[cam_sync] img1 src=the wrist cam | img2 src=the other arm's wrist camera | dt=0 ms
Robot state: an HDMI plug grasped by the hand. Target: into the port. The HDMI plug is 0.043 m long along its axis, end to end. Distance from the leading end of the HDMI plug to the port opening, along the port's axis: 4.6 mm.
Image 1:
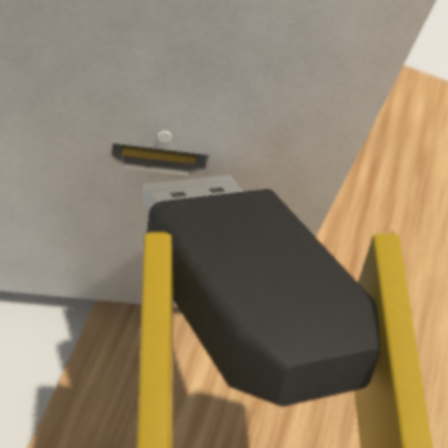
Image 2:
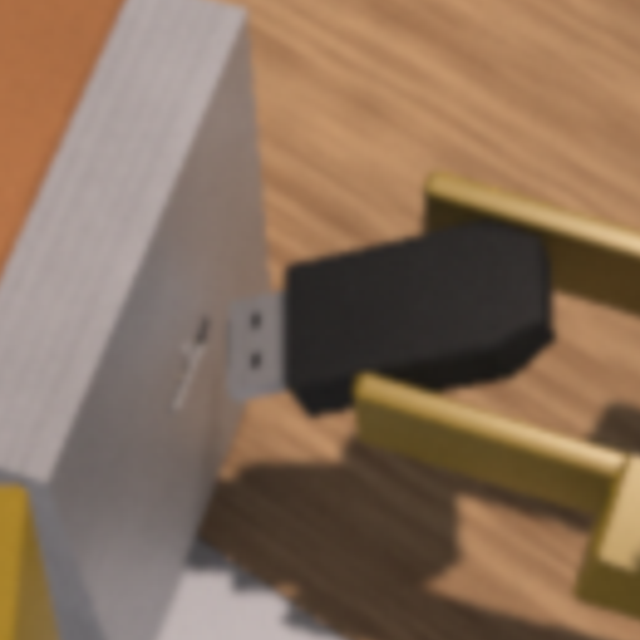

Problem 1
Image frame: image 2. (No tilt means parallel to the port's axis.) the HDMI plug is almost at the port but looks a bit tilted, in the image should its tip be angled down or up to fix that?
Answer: its tip should be angled up.
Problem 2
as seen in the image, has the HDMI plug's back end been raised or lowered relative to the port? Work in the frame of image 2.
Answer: it's been raised.
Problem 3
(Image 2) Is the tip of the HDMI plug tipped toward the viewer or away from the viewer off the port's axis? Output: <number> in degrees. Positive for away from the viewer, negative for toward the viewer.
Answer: +10.2
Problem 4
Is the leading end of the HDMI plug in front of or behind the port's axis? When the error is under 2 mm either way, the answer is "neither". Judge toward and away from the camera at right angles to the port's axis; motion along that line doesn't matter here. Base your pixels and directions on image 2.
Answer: Behind
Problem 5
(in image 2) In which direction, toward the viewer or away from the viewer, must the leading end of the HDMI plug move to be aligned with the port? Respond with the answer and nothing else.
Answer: Toward
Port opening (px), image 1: [159, 160]
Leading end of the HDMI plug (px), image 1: [184, 191]
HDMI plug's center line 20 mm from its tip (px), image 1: [242, 265]
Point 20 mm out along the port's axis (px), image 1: [157, 268]
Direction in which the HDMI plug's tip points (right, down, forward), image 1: [-0.39, -0.59, 0.71]
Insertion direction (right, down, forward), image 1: [-0.01, -0.84, 0.55]
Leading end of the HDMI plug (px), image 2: [233, 355]
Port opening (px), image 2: [189, 368]
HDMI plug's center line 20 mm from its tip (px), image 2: [374, 325]
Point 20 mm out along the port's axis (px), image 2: [332, 410]
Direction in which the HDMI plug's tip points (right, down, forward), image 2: [-0.93, 0.14, 0.34]
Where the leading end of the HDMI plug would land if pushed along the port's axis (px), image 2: [200, 345]
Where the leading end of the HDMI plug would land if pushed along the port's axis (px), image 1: [184, 168]
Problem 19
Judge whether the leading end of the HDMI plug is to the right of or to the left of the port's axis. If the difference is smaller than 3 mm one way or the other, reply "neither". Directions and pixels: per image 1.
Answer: Right
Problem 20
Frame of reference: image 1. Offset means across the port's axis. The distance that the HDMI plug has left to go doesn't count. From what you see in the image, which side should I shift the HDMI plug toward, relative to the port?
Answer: The left
